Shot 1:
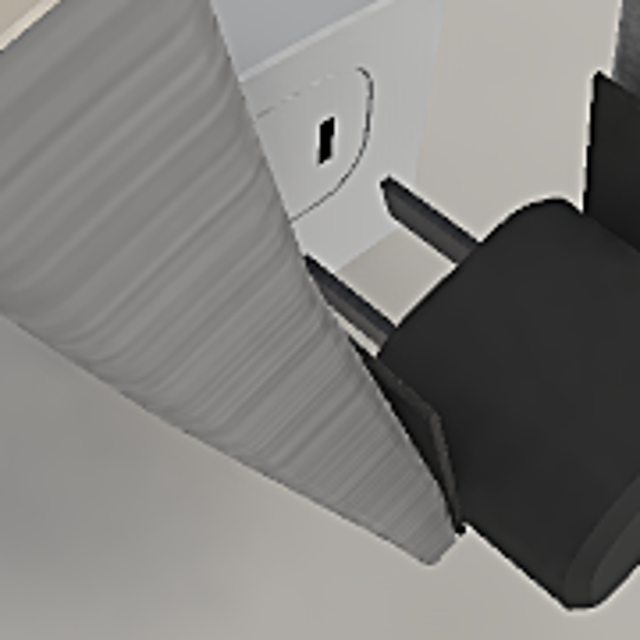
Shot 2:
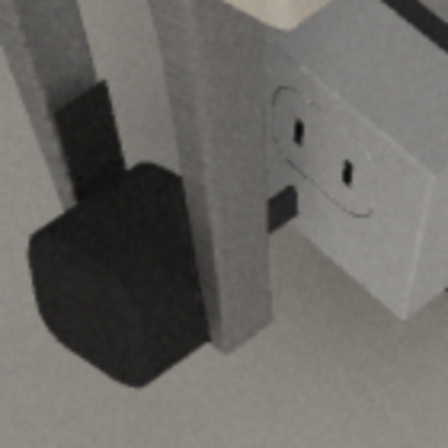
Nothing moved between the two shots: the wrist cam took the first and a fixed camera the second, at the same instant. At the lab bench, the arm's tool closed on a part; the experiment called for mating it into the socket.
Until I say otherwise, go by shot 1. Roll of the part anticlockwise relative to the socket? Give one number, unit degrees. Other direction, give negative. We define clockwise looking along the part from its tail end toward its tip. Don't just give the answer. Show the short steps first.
Across its tip, its midline runs from (301, 275) to (391, 189)
Matched to the socket, that would run from (299, 264) to (392, 201)
So it's rolled about 16° anticlockwise
Answer: +16
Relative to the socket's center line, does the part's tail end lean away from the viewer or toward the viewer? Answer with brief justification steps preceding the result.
If it were straight, the part would be seen about 64° from end-on
It's seen about 60° from end-on
Its tail end leans 64 - 60 = 4° toward the viewer, so its tip points away from the viewer
Answer: Toward
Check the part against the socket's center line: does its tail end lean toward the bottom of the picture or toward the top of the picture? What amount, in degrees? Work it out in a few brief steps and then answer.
Tip at (347, 231)
30 mm back along its center line: (551, 391)
If it were straight, that would be at (548, 403)
The difference has a component of 10.6 px toward the top of the picture
At about 9.83 px/mm, that's 10.6 / 9.83 = 1.1 mm
Its tail end leans asin(1.1 / 30) = 2° that way, so its tip points toward the bottom of the picture
Answer: Up, 2°
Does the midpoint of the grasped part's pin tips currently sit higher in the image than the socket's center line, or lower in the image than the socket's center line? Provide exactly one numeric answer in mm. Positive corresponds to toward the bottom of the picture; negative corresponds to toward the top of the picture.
+1.2
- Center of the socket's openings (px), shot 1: (285, 166)
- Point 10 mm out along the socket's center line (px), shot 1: (344, 214)
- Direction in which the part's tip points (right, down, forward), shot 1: [-0.74, -0.61, 0.27]
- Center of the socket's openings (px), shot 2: (323, 152)
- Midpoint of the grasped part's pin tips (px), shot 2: (271, 184)
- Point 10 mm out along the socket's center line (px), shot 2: (284, 182)
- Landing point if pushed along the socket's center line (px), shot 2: (318, 149)
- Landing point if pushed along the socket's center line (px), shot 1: (277, 172)
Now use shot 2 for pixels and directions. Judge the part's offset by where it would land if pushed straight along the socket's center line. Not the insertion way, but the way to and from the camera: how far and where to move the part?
0.8 mm closer to the camera
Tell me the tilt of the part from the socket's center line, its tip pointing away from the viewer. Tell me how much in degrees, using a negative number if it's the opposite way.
+4
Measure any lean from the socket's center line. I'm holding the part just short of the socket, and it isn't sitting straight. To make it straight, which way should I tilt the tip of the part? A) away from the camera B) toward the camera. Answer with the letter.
B
